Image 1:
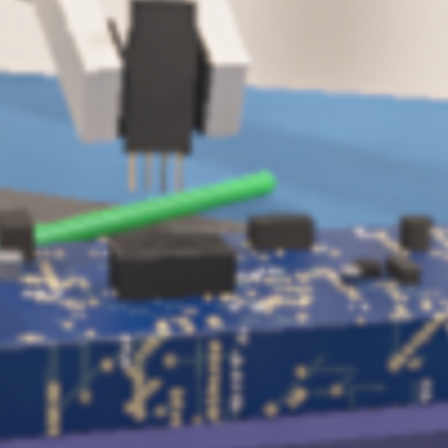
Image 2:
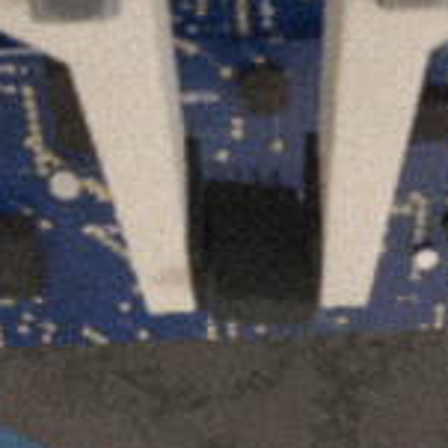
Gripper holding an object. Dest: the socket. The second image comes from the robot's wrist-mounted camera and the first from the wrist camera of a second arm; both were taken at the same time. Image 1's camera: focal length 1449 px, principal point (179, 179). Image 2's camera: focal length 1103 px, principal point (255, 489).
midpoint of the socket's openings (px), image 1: (171, 243)
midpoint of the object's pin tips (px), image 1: (155, 191)
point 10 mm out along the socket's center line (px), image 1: (172, 179)
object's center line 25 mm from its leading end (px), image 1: (161, 36)
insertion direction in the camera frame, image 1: [-0.01, 0.97, 0.24]
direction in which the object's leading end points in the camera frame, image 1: [-0.05, 0.98, 0.20]
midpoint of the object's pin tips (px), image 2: (245, 169)
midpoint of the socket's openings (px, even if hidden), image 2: (239, 262)
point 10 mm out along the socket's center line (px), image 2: (241, 306)
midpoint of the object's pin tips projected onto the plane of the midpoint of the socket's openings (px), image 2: (244, 153)
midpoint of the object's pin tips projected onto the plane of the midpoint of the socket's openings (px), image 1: (154, 214)
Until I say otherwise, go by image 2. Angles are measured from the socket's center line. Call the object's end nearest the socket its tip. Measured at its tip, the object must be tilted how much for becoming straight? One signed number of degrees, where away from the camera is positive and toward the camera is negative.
-2°
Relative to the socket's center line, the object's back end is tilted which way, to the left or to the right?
right
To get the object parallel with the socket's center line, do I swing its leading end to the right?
yes
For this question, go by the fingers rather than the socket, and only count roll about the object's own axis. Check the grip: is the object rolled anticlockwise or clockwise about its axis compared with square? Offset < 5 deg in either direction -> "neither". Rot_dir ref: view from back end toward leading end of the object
clockwise
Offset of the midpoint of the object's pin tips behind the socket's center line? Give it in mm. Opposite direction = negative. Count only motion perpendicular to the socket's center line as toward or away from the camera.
-16.9
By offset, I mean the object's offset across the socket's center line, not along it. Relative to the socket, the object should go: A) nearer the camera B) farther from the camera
B
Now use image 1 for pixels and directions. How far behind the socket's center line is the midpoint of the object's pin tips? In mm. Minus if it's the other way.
16.8
